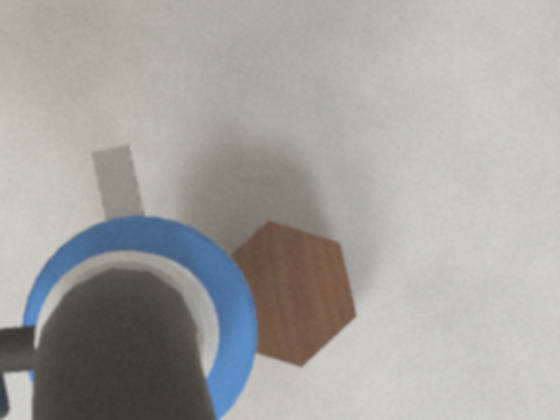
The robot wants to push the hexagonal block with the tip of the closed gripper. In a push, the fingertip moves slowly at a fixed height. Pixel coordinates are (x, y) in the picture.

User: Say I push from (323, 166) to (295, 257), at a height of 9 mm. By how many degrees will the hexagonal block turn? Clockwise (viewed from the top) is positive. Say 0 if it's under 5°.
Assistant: 0
